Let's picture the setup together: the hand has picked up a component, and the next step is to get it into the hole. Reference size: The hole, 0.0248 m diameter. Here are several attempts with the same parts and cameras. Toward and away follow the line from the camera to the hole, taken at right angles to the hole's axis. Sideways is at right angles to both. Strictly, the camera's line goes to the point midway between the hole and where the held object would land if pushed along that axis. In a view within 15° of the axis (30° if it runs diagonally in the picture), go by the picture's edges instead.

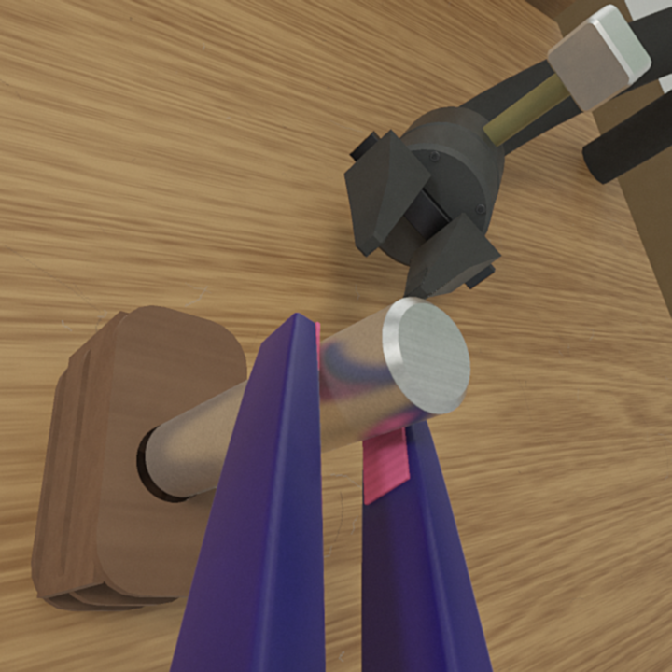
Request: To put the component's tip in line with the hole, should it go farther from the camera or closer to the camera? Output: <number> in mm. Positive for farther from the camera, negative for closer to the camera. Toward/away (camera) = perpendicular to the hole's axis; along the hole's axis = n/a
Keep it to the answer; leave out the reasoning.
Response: -0.3
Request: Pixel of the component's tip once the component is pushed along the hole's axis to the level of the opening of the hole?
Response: (174, 461)

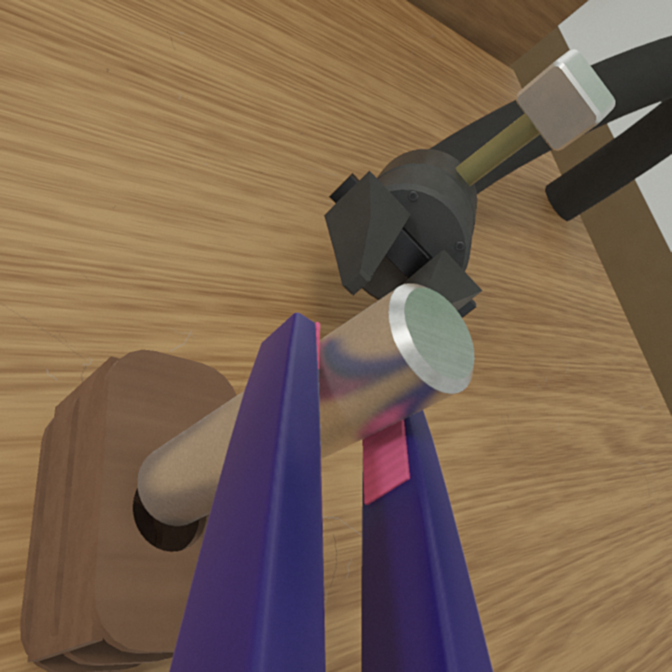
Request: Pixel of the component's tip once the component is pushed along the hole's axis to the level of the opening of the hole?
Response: (163, 492)

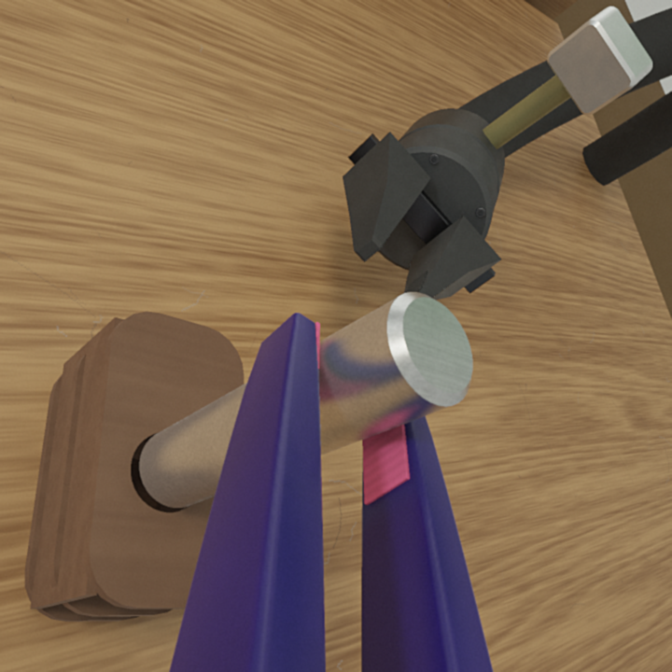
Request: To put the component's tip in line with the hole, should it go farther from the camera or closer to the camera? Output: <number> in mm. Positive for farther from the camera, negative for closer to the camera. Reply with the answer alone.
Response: 0.0
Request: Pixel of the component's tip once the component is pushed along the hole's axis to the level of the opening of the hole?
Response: (169, 471)

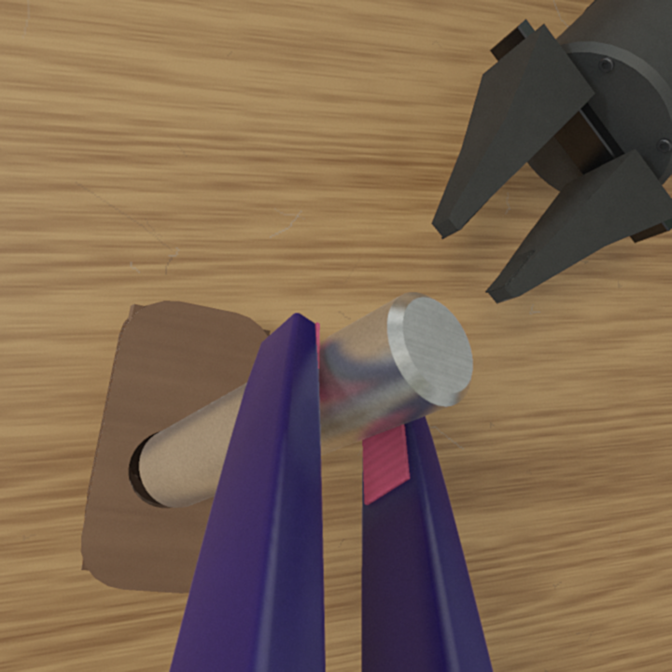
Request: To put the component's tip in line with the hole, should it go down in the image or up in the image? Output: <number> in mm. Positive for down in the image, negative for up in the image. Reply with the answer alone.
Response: 1.9
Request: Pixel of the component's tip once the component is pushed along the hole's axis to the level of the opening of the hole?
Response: (171, 463)

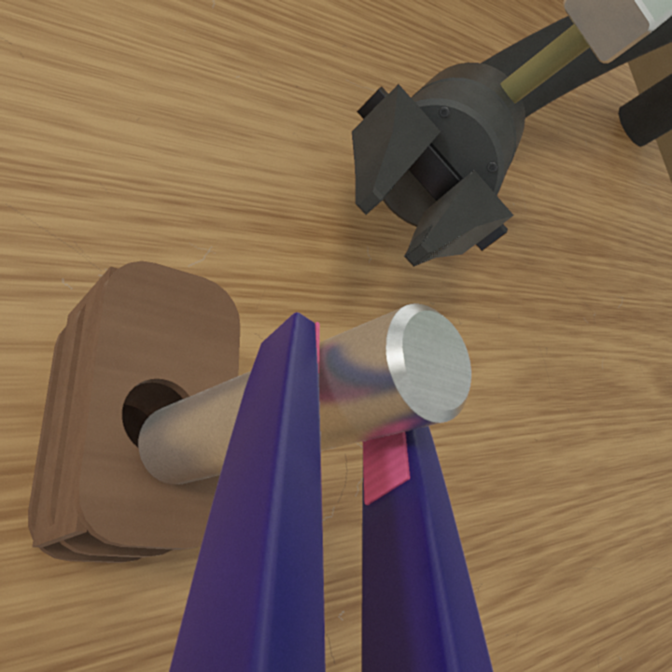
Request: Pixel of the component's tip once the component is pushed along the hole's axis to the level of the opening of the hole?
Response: (169, 447)

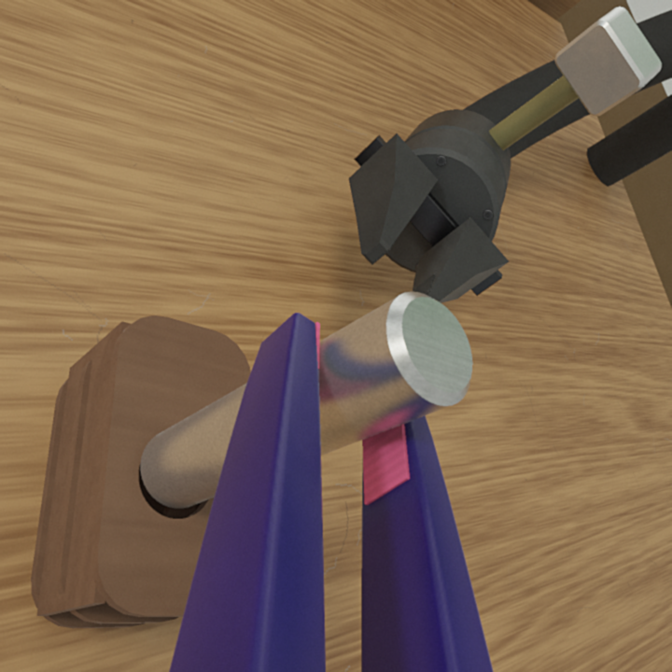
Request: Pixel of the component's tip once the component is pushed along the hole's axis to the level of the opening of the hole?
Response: (174, 469)

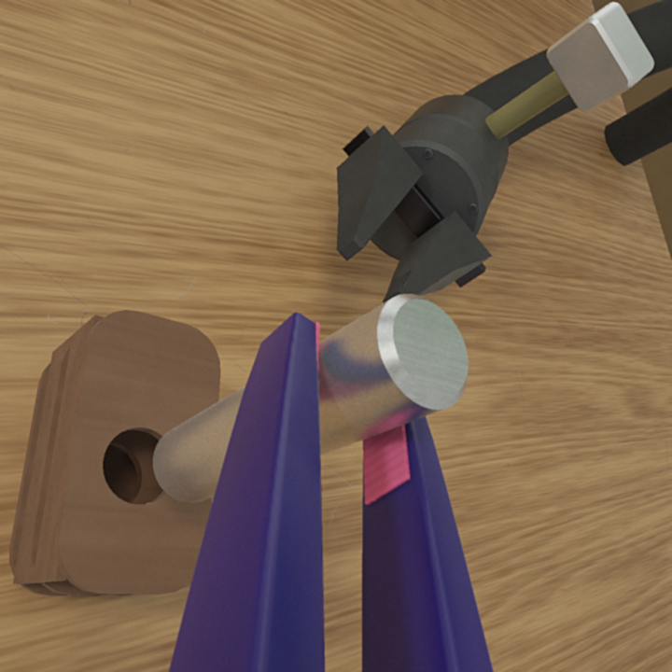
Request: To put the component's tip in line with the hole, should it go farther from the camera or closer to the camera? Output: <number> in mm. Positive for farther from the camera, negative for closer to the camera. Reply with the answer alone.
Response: -5.8
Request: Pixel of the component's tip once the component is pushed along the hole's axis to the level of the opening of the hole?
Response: (161, 473)

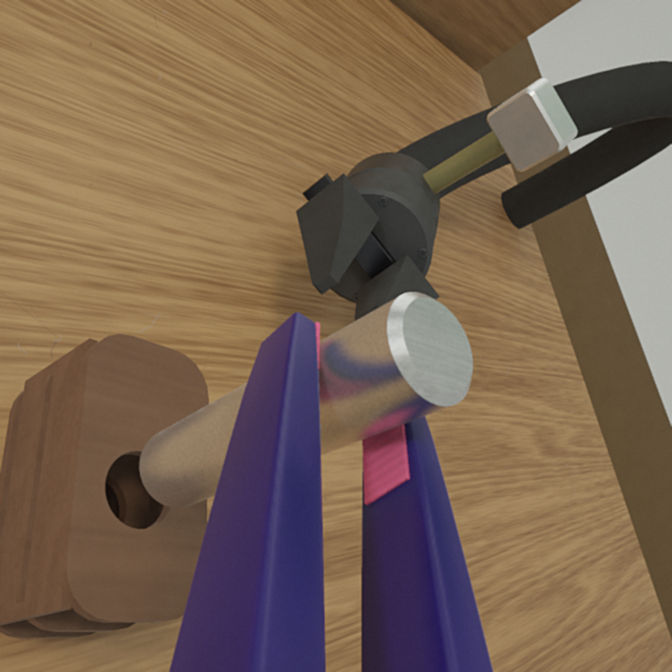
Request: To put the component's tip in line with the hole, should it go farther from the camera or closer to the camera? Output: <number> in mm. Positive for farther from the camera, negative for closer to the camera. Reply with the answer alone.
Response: -0.3
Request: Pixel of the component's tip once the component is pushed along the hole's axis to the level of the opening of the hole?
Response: (139, 483)
